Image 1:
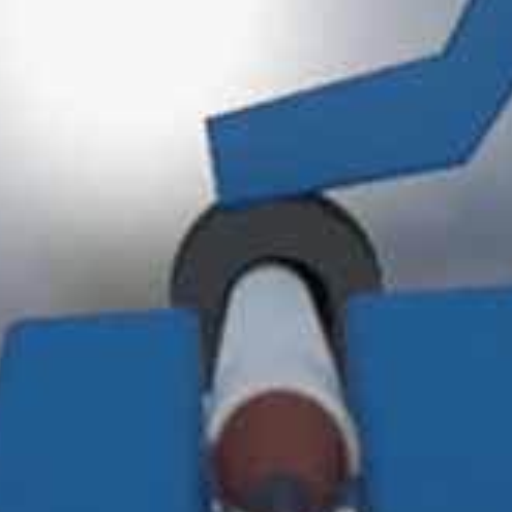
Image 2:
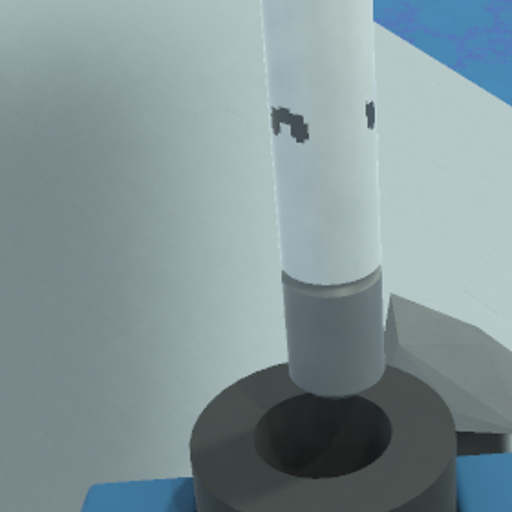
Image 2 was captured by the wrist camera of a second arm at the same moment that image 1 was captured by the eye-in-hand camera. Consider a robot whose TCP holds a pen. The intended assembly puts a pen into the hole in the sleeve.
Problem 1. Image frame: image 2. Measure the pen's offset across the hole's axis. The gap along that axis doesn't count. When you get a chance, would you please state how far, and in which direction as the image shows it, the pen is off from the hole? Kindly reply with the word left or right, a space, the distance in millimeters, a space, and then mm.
right 1 mm
